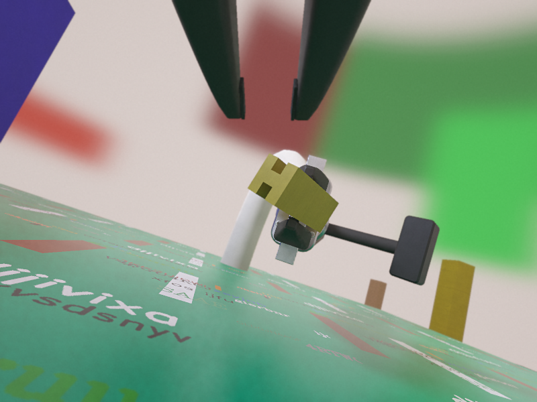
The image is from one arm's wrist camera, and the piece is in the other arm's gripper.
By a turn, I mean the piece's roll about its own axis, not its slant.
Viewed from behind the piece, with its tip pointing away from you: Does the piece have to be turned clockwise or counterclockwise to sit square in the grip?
Clockwise

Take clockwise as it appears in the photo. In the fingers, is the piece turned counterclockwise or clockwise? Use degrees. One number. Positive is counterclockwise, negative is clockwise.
-15.4

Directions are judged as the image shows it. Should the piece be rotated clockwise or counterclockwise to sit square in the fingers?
Counterclockwise
